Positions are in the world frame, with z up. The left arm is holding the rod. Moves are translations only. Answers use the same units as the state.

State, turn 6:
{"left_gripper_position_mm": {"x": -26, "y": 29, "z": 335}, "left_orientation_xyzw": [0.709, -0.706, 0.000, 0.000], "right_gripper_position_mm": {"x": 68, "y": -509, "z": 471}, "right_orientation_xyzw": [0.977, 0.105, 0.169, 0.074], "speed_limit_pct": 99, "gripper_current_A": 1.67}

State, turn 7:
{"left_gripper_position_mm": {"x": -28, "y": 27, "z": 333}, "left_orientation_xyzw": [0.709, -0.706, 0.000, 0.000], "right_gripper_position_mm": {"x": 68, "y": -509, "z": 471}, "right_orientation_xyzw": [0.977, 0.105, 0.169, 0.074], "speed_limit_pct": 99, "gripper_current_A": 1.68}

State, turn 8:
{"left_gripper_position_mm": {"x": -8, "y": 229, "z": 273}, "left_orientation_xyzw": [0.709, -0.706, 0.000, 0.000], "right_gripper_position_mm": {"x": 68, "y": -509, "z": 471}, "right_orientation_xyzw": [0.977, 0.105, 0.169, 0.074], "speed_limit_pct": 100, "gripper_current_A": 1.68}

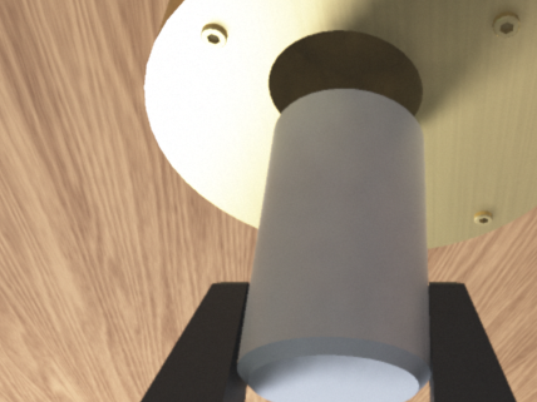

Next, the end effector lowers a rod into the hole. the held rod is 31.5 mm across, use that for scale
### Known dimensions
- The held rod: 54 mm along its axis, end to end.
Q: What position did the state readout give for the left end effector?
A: {"x": -8, "y": 229, "z": 273}
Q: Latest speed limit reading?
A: 100%
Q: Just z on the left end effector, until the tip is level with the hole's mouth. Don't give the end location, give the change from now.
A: {"x": 0, "y": 0, "z": -7}
